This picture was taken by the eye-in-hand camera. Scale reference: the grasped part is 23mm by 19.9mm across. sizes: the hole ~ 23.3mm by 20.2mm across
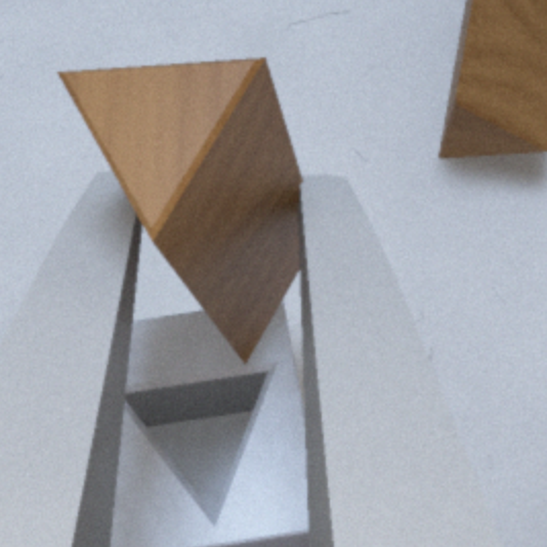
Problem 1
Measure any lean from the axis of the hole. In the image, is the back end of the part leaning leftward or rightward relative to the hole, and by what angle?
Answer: Leftward, 8°

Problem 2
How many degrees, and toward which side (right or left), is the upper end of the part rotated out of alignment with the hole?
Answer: 8° to the left

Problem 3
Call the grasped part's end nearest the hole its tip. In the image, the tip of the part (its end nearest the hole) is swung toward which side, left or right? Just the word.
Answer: right

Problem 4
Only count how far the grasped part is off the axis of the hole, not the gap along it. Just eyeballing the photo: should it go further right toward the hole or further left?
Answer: It should go further left.

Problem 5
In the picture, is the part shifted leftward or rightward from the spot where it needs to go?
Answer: It's shifted rightward.

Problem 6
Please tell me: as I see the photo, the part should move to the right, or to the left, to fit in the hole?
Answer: To the left

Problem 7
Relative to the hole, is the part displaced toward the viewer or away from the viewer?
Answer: Away from the viewer

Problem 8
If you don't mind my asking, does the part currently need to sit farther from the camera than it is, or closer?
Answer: closer

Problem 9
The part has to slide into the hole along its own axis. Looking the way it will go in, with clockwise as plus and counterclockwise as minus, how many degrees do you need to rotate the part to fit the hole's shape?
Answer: -10°

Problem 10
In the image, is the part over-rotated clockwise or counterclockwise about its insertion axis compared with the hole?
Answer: clockwise

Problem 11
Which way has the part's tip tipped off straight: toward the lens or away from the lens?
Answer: Away from the lens, by 4°.

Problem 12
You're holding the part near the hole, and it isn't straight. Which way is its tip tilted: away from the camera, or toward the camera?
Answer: away

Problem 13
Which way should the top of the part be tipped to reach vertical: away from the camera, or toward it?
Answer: away
